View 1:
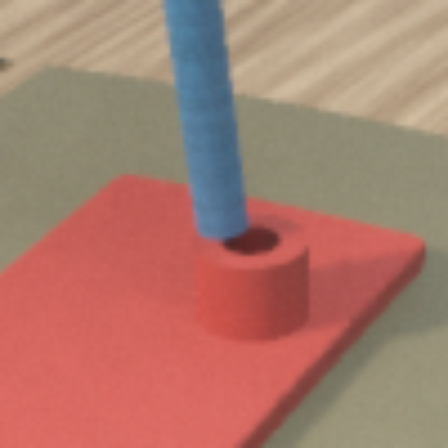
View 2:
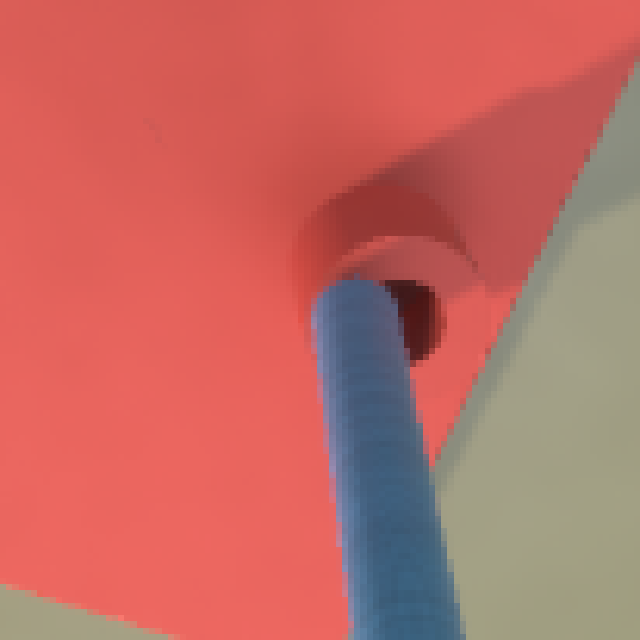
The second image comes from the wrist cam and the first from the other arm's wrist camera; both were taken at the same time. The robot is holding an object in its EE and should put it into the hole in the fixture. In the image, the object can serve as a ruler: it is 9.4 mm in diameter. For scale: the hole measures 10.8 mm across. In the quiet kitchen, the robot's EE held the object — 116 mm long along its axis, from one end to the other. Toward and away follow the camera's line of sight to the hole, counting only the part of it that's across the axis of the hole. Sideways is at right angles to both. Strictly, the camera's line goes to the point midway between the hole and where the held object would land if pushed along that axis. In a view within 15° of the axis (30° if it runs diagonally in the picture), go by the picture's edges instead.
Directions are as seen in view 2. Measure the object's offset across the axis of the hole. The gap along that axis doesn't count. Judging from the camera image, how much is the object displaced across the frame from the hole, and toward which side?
4.2 mm toward the left
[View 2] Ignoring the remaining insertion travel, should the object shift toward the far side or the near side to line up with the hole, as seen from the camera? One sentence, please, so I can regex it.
It should shift toward the far side.
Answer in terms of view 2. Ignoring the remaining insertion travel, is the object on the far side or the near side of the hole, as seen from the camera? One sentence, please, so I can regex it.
It is on the near side.
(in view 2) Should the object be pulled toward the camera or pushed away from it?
pushed
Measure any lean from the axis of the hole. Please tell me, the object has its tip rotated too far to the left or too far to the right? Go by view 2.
Too far to the right.
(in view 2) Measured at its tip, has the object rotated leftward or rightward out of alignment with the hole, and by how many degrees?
Rightward, 4.2°
